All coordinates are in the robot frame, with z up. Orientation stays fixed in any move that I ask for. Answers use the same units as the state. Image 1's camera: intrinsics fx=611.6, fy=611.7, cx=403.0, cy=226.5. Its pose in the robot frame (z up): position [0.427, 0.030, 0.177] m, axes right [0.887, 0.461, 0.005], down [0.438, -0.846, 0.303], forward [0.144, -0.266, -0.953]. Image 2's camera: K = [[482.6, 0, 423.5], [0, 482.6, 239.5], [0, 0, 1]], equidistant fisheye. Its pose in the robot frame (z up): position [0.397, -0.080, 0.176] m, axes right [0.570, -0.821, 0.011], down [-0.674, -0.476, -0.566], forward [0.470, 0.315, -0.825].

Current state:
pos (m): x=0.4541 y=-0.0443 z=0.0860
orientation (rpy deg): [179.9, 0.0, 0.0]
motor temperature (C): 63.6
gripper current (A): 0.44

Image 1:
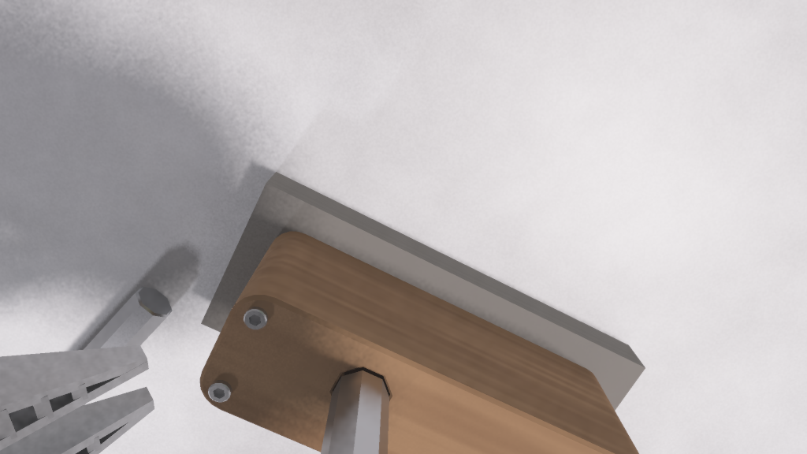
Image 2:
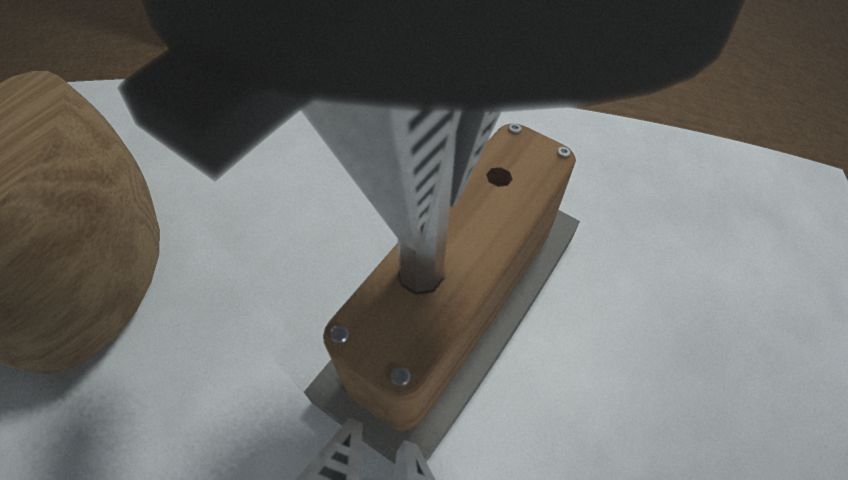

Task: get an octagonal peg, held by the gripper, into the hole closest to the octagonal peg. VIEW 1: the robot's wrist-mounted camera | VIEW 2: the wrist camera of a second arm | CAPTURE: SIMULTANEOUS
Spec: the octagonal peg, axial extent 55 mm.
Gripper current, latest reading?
0.44 A
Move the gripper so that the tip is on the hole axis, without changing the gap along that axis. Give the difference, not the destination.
x=0.0001 y=0.0000 z=0.0000
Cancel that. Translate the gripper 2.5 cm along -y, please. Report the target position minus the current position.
x=0.0000 y=-0.0250 z=0.0000
